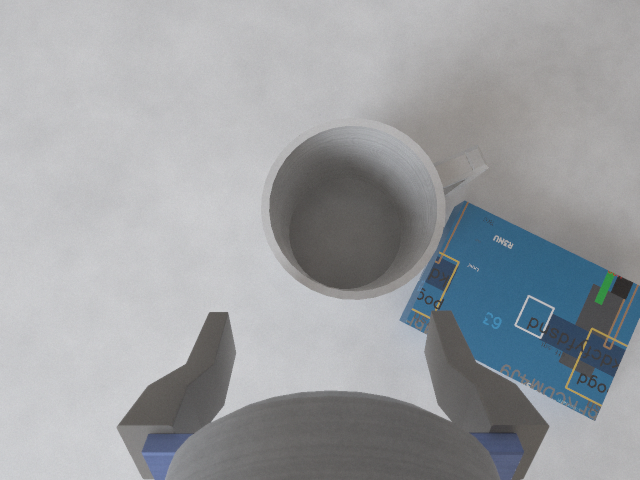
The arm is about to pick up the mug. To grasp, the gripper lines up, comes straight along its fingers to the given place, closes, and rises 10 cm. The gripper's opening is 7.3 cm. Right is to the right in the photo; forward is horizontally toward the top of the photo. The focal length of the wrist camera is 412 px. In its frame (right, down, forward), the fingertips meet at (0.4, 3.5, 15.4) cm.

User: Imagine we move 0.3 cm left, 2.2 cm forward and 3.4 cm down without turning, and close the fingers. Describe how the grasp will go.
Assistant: A finger hits the mug on the way in.
